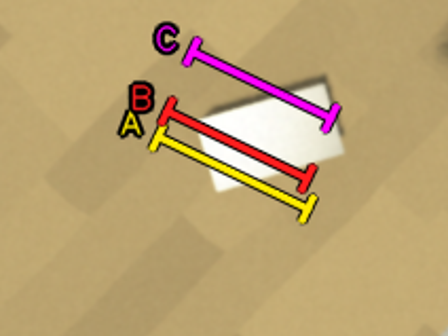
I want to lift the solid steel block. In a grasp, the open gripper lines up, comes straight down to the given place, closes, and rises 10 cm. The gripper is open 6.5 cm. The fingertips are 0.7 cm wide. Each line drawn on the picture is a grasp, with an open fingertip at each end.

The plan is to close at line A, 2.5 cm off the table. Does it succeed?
No
